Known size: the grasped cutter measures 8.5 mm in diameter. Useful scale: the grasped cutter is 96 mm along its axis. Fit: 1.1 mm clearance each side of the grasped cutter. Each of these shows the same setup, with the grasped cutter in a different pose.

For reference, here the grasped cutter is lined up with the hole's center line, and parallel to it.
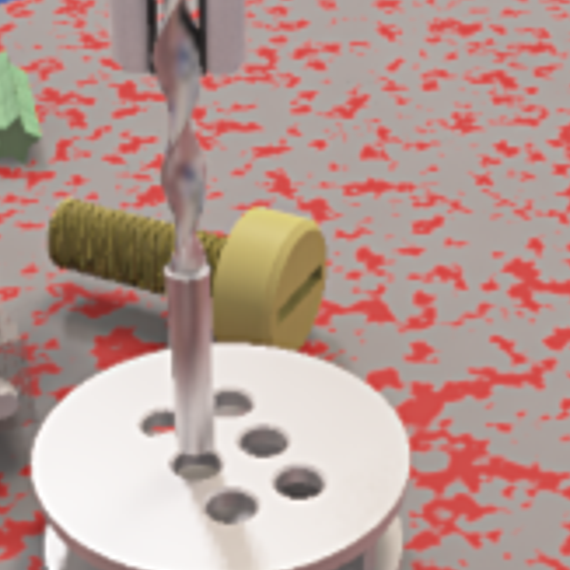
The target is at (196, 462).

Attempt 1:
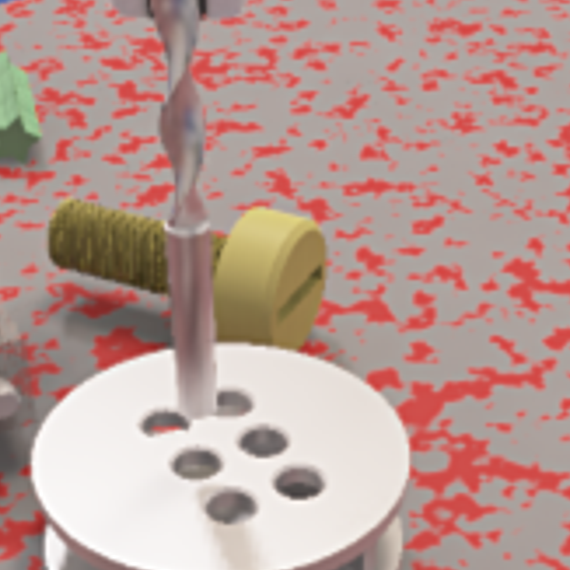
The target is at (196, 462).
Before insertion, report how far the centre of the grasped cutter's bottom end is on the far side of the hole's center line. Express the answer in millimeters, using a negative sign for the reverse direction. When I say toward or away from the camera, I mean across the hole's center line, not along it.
-0.1
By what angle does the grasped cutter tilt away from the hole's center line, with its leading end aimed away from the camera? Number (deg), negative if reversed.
0
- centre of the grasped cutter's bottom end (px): (197, 410)
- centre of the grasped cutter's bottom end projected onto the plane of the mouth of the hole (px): (200, 462)

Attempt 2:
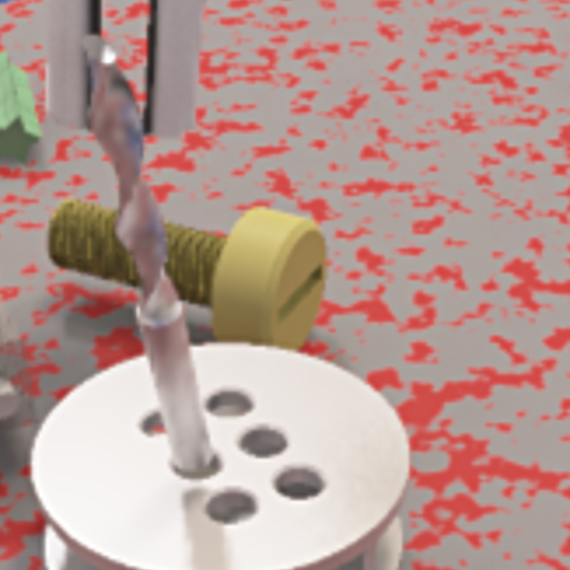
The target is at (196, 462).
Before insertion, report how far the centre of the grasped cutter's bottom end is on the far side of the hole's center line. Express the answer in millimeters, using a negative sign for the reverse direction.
-6.3
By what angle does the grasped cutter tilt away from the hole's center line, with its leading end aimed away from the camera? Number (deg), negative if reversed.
+12
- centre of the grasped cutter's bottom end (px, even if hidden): (193, 457)
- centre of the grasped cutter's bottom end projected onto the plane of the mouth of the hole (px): (194, 480)

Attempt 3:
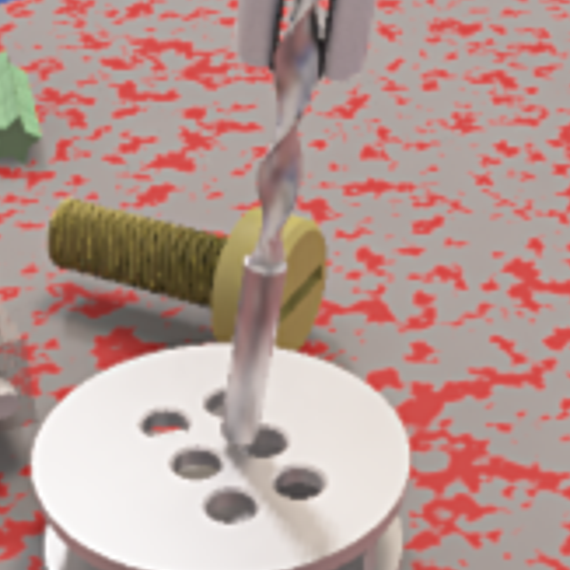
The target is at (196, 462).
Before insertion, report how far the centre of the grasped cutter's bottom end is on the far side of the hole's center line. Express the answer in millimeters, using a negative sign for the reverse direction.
+6.2
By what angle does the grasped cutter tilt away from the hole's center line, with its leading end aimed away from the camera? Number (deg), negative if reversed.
0
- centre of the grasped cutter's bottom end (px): (238, 436)
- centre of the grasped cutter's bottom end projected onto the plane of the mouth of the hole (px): (239, 443)

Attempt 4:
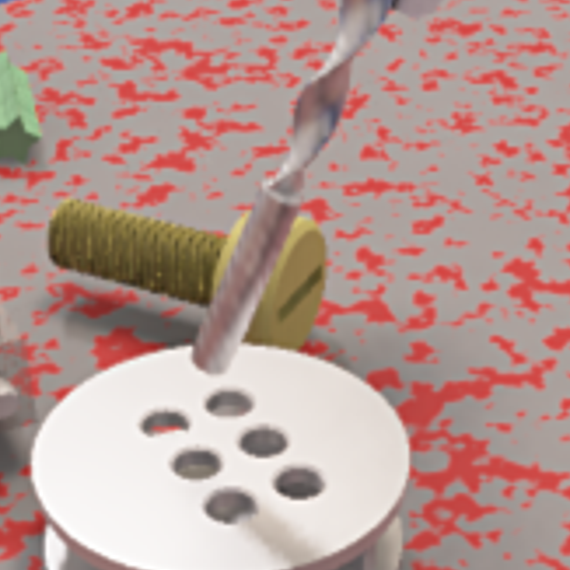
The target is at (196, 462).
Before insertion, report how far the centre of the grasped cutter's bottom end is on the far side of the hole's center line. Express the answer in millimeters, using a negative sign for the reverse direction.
+4.2
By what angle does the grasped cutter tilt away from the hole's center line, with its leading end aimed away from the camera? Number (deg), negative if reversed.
+4
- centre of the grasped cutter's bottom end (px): (208, 364)
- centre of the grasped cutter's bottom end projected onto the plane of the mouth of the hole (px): (211, 449)

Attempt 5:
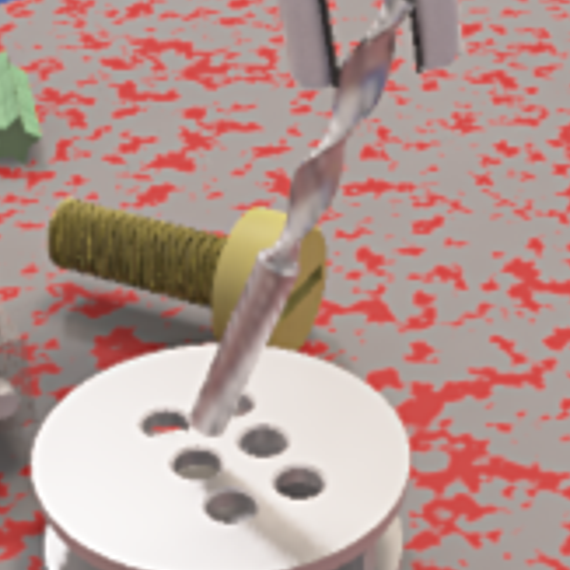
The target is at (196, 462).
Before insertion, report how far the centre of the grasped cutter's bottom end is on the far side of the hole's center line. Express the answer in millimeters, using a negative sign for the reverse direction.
+0.8
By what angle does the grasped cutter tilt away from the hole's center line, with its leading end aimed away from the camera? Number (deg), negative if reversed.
+3
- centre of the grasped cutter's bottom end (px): (205, 426)
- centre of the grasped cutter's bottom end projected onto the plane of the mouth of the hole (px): (207, 459)

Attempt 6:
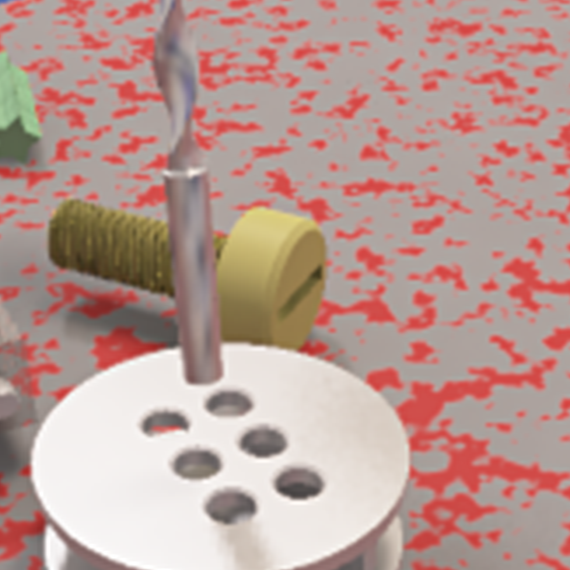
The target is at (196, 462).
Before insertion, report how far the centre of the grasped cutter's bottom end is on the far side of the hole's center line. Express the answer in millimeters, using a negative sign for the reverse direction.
-0.4
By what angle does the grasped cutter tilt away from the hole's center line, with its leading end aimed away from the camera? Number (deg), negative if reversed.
-11
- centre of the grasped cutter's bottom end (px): (203, 380)
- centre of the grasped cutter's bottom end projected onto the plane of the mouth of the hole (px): (207, 463)

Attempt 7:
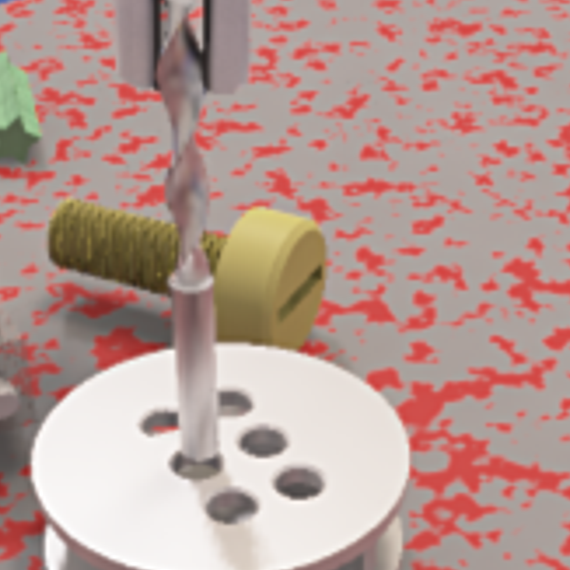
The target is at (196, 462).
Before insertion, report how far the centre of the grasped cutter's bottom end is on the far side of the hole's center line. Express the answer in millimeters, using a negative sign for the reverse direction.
+2.3
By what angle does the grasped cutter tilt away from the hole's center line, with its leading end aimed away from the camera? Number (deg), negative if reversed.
+1
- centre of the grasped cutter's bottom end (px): (200, 451)
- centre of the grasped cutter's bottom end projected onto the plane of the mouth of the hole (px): (200, 455)
